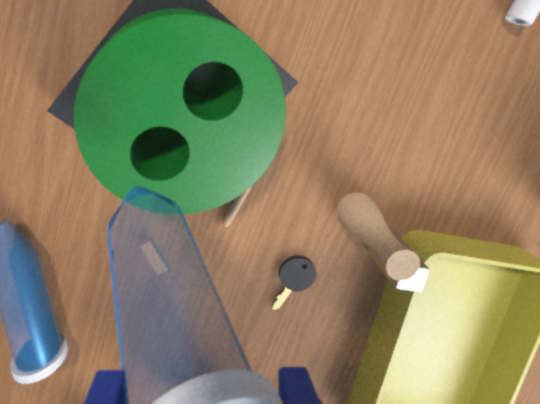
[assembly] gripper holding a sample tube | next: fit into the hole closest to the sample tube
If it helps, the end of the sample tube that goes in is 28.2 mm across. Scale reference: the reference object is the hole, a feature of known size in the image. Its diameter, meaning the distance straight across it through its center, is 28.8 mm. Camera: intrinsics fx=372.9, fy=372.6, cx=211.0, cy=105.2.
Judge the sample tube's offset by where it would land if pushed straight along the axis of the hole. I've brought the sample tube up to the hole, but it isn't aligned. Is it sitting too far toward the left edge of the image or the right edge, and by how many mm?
The left edge, 10.2 mm
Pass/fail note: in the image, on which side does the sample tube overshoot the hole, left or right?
Left
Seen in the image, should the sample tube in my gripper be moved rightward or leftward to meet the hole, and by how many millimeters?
Rightward, 10.2 mm
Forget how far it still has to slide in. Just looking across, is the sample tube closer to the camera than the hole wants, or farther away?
farther away
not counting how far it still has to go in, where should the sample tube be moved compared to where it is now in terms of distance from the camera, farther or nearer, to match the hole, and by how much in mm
nearer, 7.4 mm
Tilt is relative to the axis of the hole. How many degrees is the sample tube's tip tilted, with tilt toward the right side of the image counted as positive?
-10°
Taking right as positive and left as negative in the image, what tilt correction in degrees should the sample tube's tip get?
10°
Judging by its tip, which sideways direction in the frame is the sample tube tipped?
Left
